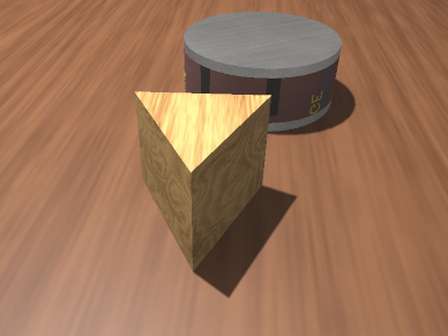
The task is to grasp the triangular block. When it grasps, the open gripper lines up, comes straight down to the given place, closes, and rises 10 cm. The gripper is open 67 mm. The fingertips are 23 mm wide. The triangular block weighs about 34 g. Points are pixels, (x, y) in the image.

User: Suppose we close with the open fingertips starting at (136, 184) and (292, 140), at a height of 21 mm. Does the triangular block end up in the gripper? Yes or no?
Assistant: Yes
